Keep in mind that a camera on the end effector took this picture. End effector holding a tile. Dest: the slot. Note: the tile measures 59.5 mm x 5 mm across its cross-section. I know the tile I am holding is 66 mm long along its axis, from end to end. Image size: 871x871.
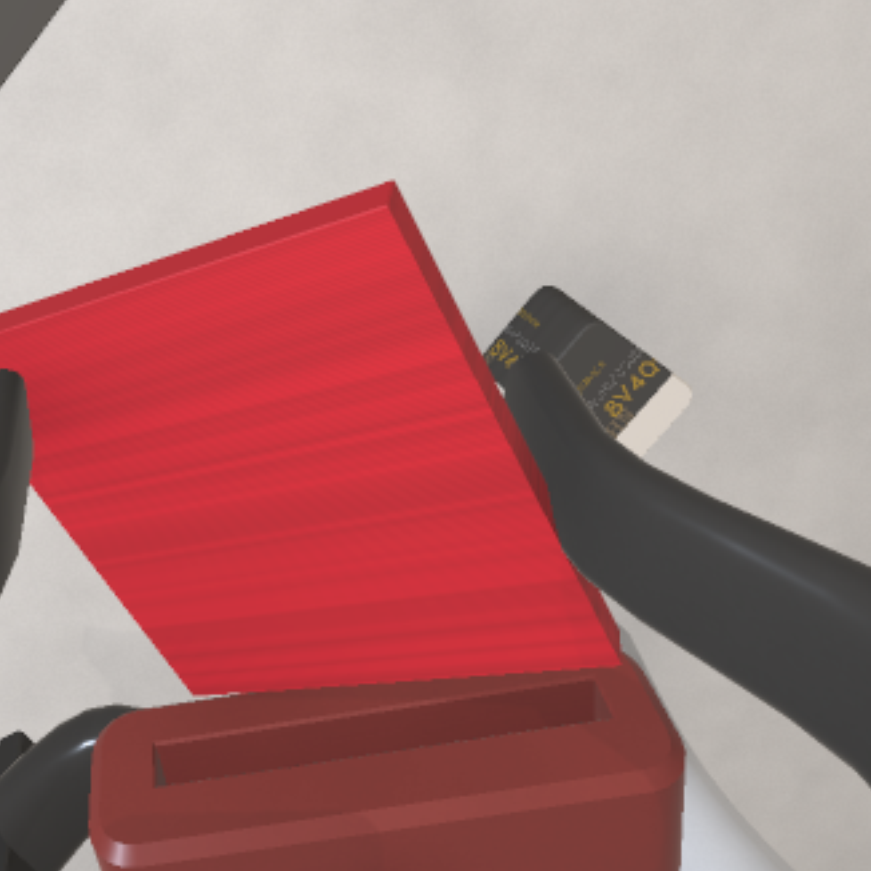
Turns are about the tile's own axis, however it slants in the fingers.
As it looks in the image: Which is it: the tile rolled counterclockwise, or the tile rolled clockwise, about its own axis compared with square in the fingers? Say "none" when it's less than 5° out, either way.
Clockwise

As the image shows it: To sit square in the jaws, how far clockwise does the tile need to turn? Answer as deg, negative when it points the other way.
-21
